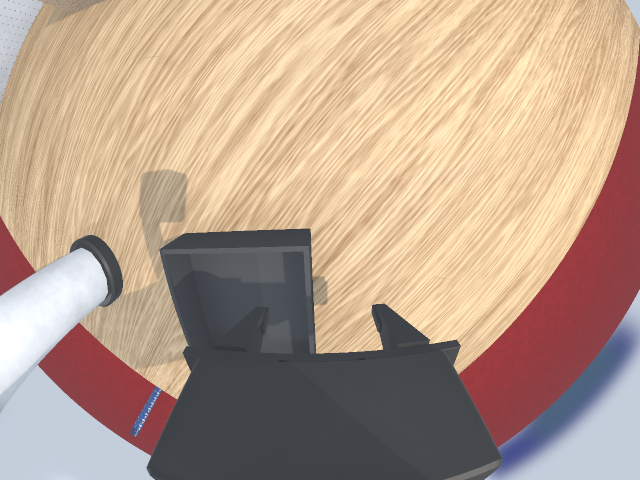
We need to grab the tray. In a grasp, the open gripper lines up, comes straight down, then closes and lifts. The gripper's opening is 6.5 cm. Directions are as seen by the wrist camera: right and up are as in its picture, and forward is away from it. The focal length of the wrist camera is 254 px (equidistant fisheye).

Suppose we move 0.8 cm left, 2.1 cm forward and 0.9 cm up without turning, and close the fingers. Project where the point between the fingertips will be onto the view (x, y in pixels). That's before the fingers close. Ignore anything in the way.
(309, 290)

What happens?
The fingers miss it, and close on air.

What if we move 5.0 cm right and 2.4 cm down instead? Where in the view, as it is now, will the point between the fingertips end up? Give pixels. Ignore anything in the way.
(394, 341)

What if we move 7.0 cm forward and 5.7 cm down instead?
(320, 347)

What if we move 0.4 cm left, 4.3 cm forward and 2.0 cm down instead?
(315, 319)

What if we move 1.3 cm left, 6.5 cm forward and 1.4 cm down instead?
(305, 305)

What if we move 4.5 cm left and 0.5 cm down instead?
(251, 315)

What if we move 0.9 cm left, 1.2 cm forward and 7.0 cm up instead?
(307, 201)

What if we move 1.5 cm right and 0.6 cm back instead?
(345, 313)

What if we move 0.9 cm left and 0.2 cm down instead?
(306, 313)
